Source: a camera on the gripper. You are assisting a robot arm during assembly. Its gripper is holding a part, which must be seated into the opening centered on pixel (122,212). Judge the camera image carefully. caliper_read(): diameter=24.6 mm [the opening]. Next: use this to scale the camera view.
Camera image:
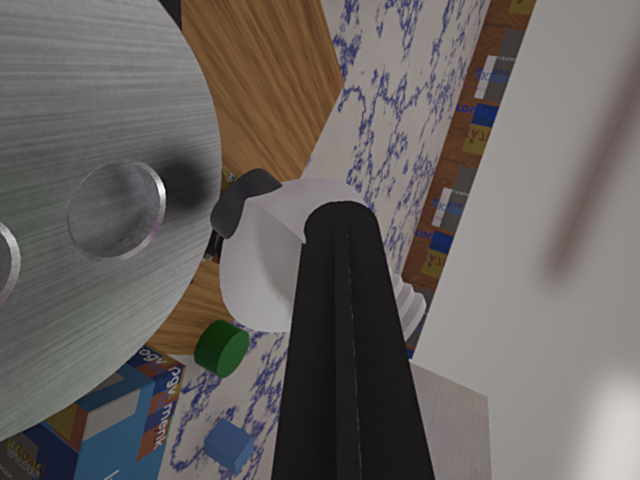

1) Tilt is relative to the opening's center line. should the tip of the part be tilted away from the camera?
yes
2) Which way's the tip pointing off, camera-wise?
Toward the camera.
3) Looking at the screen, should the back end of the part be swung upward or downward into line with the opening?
upward
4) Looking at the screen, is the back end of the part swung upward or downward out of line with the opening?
downward
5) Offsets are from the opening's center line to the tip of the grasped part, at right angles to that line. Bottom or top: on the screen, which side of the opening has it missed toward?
top
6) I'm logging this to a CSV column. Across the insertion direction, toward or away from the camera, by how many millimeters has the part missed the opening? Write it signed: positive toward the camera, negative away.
-28.2
